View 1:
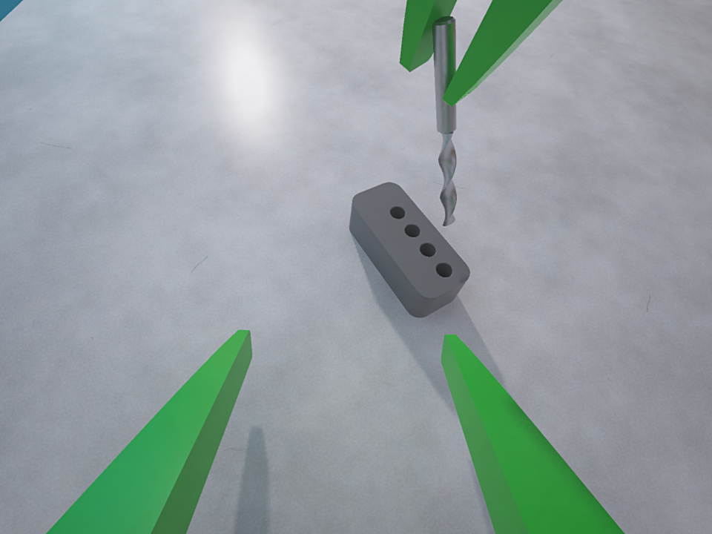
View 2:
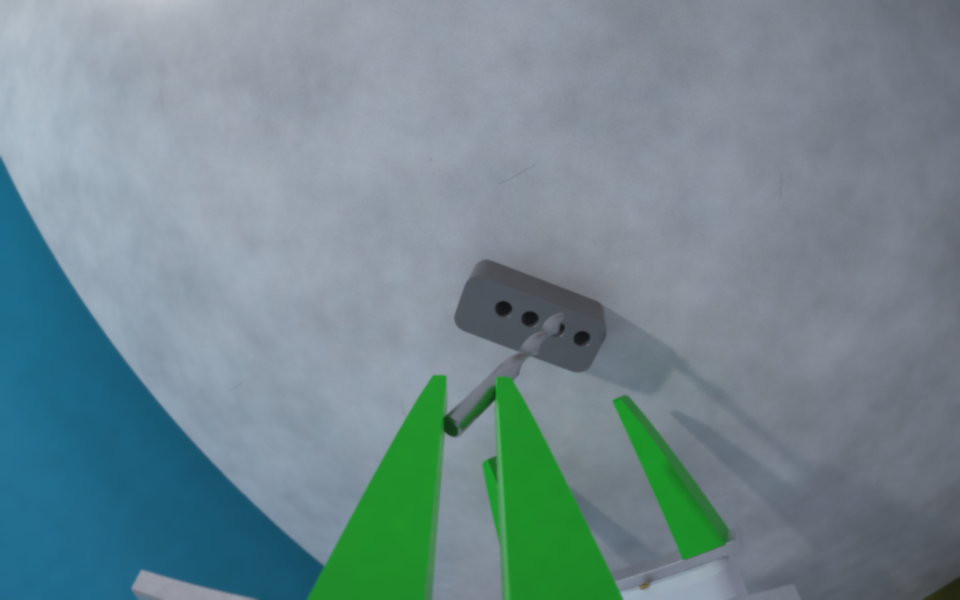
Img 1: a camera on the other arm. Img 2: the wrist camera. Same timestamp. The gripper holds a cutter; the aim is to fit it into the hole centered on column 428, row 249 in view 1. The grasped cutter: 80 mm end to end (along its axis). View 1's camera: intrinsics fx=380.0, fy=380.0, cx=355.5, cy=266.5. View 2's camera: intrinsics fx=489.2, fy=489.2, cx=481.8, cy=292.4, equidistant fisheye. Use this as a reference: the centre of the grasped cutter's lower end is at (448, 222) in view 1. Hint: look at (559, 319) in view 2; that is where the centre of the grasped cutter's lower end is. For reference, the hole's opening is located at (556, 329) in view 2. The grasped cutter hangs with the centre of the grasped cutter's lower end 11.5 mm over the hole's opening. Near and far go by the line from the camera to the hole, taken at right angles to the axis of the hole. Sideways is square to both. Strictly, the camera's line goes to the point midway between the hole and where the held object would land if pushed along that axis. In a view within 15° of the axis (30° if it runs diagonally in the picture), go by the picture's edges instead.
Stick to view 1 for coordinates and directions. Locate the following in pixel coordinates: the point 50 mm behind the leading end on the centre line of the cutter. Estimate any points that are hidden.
(446, 114)
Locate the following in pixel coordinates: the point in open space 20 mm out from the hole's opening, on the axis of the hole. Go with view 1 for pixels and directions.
(439, 223)
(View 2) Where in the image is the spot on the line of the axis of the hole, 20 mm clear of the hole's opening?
(554, 352)
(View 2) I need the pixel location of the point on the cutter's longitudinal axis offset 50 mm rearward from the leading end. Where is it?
(500, 378)
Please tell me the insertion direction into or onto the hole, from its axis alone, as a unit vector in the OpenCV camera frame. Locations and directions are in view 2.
[0.17, -0.40, 0.90]
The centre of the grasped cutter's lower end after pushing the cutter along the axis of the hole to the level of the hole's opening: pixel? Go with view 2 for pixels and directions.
(559, 307)
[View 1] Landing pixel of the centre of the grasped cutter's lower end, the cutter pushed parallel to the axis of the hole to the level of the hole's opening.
(441, 237)
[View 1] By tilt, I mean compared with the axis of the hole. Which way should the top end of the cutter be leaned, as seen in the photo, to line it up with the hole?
Right
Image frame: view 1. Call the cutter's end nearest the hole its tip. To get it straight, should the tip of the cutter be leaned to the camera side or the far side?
Lean it 5° to the far side.
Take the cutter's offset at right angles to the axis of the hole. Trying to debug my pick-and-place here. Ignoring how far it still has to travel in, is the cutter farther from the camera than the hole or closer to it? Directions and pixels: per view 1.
Farther
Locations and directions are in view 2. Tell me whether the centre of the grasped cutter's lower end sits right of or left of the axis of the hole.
Right
